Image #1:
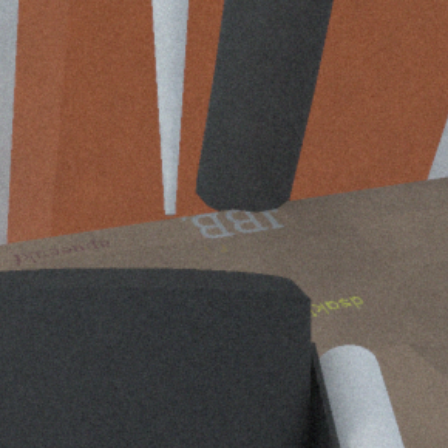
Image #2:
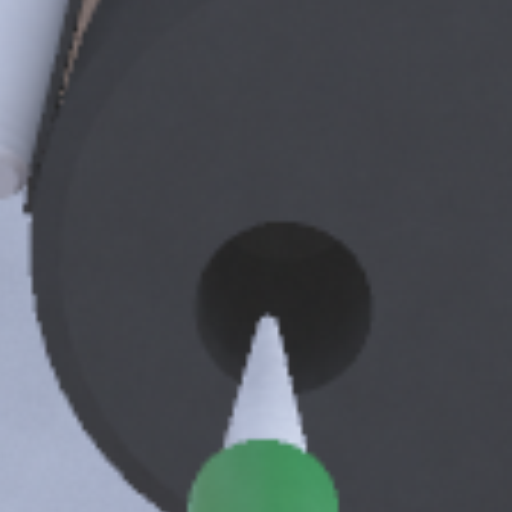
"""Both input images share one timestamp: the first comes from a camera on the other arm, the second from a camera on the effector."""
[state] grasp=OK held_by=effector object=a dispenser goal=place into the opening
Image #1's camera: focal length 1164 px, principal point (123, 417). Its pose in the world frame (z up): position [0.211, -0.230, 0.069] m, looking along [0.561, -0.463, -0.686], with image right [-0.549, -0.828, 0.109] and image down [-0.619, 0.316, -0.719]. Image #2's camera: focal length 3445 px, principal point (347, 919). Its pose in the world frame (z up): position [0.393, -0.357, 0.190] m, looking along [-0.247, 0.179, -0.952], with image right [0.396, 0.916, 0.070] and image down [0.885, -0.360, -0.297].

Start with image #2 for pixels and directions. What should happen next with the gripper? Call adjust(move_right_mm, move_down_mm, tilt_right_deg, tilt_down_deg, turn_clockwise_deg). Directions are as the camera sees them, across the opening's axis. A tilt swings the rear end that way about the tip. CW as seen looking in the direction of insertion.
adjust(1.0, 1.2, 0, 0, 0)
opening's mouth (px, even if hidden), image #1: (159, 285)
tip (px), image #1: (170, 214)
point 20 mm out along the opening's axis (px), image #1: (159, 121)
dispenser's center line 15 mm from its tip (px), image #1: (170, 90)
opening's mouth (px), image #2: (283, 309)
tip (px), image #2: (267, 324)
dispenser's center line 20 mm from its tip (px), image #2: (265, 412)
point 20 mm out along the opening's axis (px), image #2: (282, 390)
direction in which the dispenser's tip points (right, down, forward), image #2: [-0.01, -0.42, 0.91]
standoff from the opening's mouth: 8.6 mm
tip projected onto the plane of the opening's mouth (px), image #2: (268, 292)
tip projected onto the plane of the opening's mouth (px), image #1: (169, 285)
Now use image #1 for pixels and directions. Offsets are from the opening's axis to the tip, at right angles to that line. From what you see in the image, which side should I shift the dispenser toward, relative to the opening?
The left
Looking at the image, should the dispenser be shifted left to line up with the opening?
Yes
